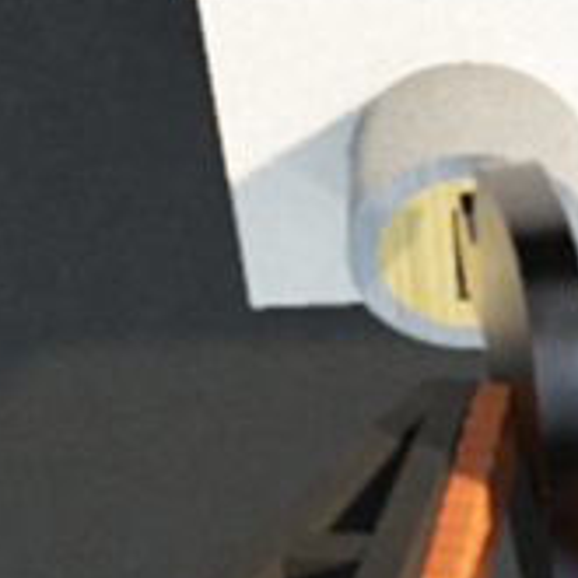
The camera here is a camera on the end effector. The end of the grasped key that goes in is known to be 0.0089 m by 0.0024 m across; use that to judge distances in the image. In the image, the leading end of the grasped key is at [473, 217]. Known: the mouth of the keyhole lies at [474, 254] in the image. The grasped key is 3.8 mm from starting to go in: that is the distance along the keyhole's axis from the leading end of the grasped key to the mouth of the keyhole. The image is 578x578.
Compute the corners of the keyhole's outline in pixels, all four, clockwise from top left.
[451, 207], [491, 206], [496, 299], [457, 301]

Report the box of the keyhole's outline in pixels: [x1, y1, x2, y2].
[451, 206, 496, 301]

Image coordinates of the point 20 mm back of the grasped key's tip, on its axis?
[510, 323]

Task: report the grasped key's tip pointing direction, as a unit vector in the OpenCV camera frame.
[-0.26, -0.42, 0.87]

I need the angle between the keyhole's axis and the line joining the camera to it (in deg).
40

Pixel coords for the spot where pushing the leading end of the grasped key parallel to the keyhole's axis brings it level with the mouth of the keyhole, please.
[472, 185]

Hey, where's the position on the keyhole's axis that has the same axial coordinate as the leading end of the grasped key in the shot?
[475, 286]

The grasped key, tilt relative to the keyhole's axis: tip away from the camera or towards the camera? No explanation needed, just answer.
away

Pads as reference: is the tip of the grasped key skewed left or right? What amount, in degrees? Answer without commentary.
16 deg left

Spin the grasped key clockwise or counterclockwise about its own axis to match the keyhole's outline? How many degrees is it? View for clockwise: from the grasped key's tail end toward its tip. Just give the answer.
1 deg clockwise

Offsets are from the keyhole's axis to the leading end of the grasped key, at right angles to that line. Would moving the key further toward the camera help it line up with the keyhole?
No

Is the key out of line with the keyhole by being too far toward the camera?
Yes
